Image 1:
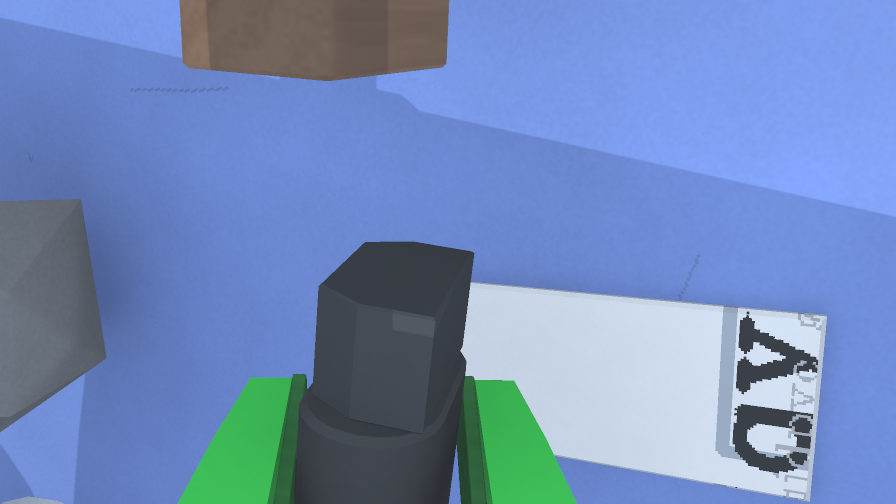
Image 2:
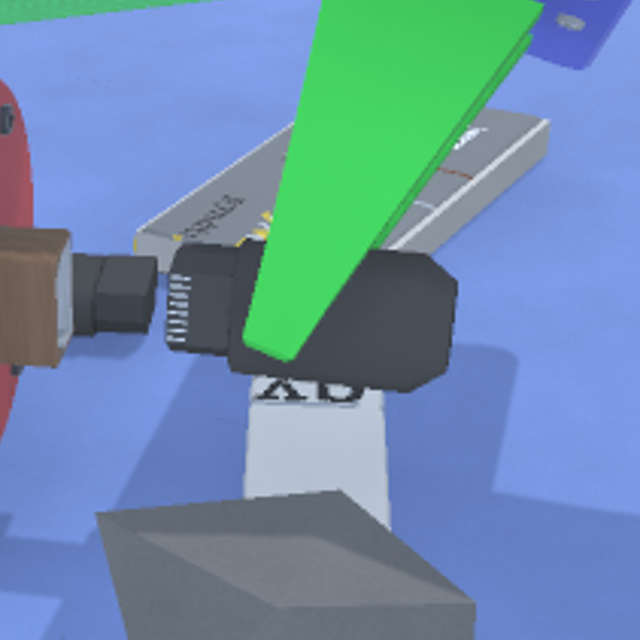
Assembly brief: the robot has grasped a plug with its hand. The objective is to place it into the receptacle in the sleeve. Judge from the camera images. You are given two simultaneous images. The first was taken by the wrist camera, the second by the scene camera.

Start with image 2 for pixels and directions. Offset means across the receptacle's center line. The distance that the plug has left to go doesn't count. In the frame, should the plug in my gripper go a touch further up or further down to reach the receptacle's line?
down
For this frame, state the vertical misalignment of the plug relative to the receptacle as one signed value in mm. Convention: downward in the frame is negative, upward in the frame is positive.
+1.4 mm
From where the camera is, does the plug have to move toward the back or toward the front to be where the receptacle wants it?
front
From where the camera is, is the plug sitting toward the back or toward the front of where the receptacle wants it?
back
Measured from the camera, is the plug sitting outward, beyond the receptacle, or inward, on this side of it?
Outward
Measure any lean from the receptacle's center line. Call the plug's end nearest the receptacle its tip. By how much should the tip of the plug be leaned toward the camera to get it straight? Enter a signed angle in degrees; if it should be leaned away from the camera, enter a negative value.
3°
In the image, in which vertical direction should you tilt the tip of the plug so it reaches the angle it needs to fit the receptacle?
Down
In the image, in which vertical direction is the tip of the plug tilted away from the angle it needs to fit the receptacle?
Up
